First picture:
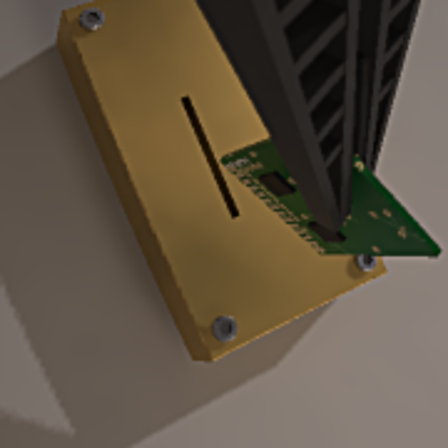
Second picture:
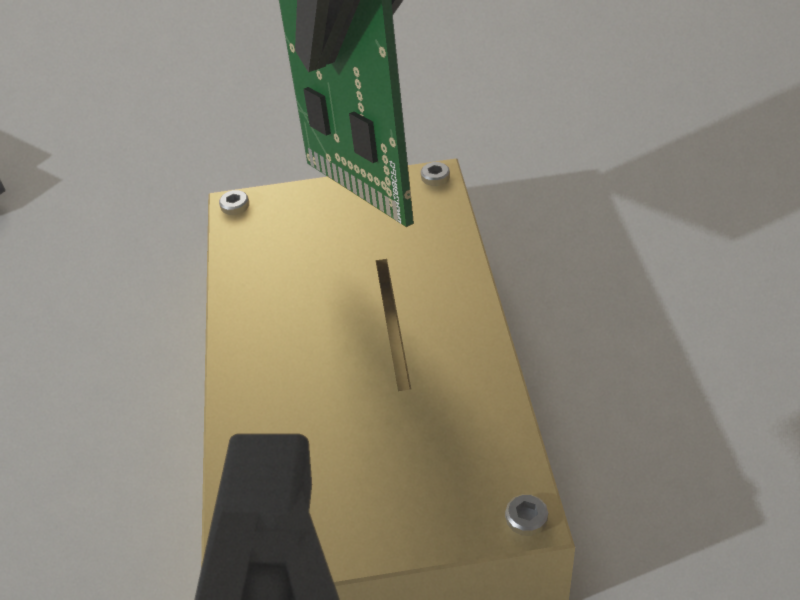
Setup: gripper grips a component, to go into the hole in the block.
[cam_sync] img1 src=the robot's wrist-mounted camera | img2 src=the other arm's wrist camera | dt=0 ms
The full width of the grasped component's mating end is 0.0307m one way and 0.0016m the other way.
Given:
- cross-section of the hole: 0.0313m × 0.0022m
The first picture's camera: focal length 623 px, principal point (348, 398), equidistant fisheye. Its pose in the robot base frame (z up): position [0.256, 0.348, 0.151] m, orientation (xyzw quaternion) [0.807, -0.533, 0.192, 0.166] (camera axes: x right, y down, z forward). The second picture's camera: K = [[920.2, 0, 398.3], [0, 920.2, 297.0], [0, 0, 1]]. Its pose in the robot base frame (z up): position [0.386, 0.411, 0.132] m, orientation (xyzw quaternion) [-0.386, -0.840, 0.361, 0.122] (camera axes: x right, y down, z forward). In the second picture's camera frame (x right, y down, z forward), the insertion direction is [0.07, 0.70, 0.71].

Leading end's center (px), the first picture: (273, 206)
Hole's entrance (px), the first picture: (209, 155)
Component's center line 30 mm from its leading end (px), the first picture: (352, 195)
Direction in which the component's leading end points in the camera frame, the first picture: [-0.54, -0.20, 0.82]
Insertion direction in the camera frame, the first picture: [-0.49, -0.06, 0.87]
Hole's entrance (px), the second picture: (392, 320)
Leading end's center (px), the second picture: (357, 192)
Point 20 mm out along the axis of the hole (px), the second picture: (382, 232)
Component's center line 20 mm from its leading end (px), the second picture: (342, 85)
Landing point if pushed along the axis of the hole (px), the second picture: (365, 254)
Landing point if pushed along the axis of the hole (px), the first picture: (249, 220)

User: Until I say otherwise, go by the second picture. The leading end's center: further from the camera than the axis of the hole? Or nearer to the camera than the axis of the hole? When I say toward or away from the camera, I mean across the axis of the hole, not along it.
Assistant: Further

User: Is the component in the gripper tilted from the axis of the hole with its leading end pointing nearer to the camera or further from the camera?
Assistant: Nearer

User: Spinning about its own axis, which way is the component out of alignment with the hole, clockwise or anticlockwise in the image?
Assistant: It's out anticlockwise.

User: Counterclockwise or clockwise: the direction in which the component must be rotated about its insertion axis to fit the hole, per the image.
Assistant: clockwise

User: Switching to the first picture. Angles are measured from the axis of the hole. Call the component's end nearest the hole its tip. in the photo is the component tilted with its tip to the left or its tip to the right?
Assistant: left

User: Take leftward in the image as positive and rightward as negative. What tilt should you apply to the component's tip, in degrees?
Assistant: -4°
